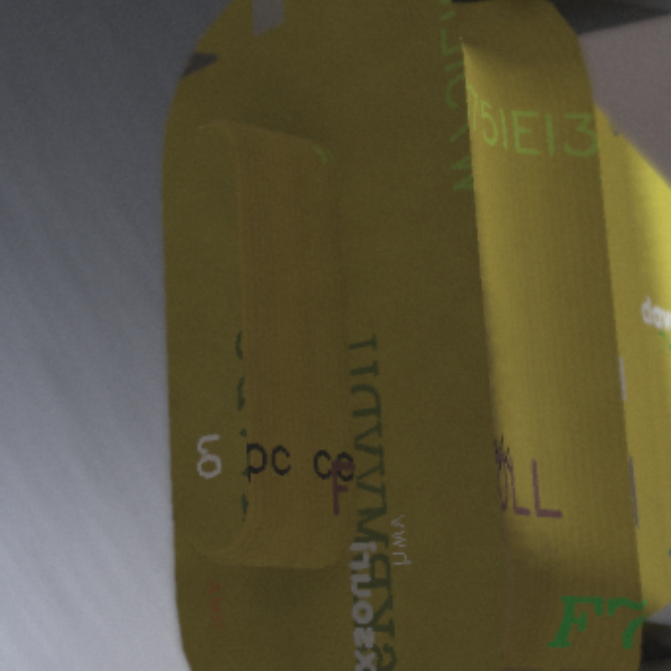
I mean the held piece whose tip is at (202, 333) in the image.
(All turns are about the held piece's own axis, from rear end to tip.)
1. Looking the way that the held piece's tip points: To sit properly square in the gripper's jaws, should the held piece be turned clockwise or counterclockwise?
counterclockwise
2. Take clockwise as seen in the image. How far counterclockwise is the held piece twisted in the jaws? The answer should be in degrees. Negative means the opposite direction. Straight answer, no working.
9
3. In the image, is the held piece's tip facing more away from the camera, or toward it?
toward
